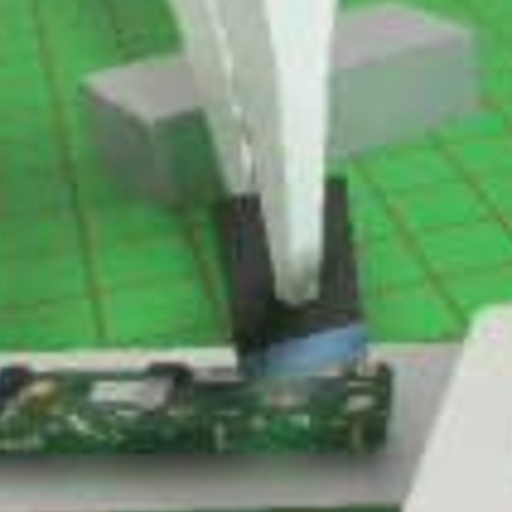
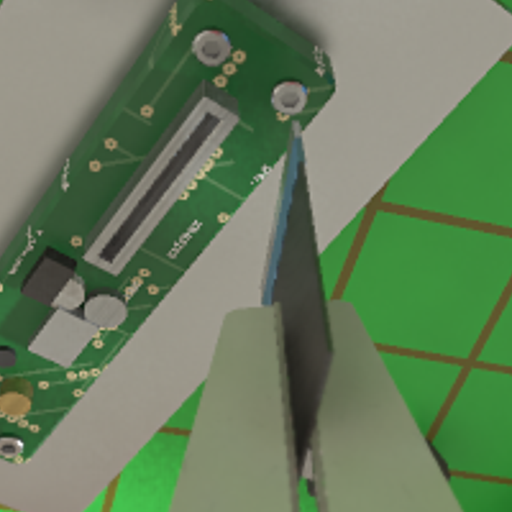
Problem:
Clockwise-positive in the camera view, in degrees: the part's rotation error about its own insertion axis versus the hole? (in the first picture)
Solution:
-27°

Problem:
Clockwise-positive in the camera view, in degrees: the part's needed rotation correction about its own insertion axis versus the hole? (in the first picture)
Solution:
27°

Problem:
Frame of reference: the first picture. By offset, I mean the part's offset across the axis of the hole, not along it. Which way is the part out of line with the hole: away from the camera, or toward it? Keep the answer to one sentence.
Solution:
It is out of line toward the camera.

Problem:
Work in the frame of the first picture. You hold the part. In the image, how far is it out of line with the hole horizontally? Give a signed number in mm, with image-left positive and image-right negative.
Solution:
-7 mm

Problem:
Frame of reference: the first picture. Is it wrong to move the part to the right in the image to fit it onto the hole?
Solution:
Yes

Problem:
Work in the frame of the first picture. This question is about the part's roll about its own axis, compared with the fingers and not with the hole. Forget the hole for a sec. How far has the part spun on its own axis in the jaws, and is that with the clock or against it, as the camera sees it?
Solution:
13 degrees with the clock
